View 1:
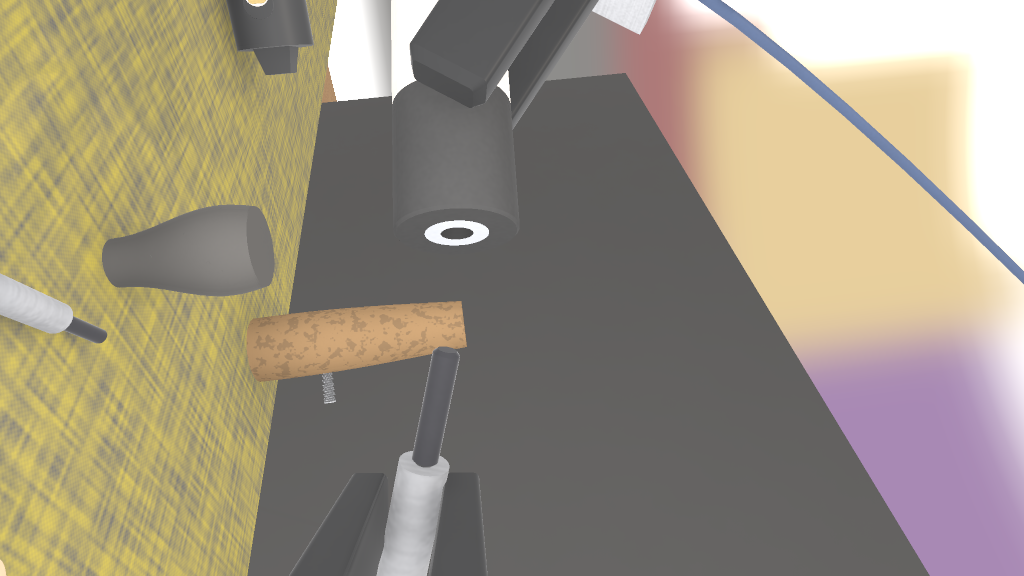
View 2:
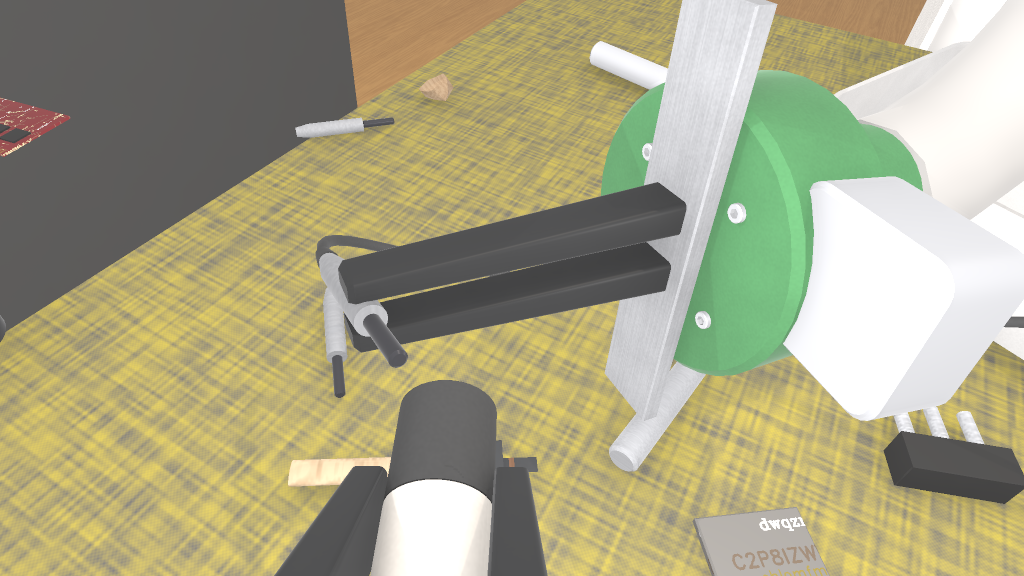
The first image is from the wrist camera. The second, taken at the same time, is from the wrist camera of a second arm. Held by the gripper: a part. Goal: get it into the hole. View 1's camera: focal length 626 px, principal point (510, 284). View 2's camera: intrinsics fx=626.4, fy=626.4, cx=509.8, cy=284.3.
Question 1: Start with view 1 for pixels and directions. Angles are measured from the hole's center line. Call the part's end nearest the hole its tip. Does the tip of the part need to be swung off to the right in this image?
No.

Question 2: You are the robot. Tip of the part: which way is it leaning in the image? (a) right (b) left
a

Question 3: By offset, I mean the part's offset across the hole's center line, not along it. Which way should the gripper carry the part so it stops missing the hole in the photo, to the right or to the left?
It should carry it to the right.

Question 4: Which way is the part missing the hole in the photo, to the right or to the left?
It's missing it to the left.

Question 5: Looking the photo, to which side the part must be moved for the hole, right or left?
Right

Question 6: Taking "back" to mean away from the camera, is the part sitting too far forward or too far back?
too far back

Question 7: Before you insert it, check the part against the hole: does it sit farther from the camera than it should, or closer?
Farther

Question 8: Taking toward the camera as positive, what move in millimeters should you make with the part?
10.8 mm

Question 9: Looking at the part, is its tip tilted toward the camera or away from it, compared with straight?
toward
